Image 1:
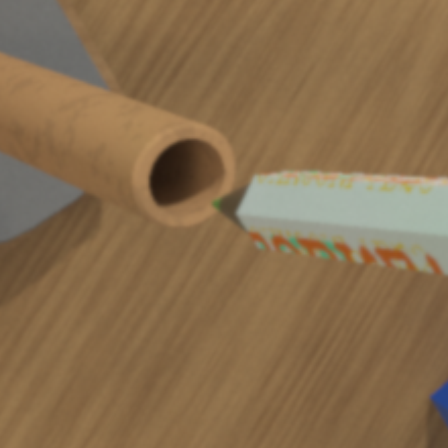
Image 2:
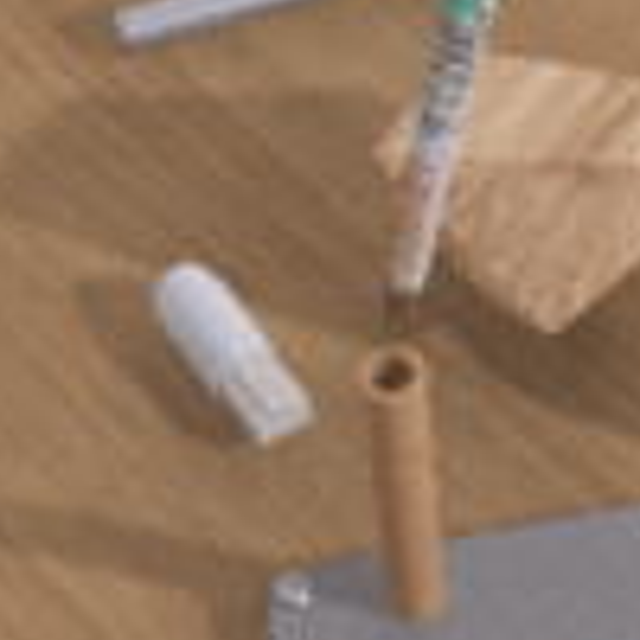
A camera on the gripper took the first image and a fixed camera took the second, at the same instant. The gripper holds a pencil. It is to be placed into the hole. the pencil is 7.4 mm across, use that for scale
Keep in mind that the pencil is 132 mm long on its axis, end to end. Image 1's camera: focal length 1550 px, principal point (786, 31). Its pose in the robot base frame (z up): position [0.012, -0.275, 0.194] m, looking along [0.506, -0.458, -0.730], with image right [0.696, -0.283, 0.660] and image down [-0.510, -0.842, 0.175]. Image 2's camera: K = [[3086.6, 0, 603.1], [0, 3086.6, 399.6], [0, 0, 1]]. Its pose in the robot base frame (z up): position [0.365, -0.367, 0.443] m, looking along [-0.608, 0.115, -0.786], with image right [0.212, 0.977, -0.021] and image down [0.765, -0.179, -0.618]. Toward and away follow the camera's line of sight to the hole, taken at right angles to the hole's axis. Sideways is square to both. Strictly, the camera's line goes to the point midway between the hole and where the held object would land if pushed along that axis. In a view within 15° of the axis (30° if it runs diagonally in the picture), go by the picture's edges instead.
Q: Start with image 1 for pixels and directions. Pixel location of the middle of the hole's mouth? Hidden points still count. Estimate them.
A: (187, 177)
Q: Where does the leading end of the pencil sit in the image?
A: (215, 203)
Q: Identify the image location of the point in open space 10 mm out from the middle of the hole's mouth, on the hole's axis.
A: (235, 196)
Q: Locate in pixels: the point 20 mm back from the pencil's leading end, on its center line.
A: (307, 212)
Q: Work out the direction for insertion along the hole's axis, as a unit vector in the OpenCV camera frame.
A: [-0.72, -0.13, 0.68]
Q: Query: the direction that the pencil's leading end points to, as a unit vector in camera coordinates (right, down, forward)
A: [-0.66, 0.05, 0.75]
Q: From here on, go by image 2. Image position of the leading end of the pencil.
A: (391, 326)
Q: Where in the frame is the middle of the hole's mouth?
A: (391, 373)
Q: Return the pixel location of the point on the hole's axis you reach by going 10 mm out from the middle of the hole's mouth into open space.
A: (388, 339)
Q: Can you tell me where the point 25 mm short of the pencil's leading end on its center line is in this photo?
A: (412, 234)
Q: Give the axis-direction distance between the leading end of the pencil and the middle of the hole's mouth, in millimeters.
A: 10.6
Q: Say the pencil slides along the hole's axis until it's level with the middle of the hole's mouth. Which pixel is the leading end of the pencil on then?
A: (394, 361)
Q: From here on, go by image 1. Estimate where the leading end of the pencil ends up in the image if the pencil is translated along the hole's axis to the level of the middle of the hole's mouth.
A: (165, 182)
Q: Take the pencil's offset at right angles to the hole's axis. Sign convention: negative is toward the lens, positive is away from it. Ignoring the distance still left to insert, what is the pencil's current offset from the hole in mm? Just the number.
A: -1.9
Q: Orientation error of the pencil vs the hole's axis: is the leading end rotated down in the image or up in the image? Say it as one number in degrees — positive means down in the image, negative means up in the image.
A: 7
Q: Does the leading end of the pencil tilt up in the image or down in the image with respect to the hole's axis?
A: down
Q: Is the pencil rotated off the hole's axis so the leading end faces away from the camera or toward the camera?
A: away
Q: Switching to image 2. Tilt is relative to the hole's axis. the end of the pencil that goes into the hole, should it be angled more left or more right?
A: right
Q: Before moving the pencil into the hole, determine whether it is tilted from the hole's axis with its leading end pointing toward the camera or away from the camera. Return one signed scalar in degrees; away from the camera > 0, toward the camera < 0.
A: 0
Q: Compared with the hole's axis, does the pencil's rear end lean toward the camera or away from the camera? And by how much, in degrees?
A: 0°
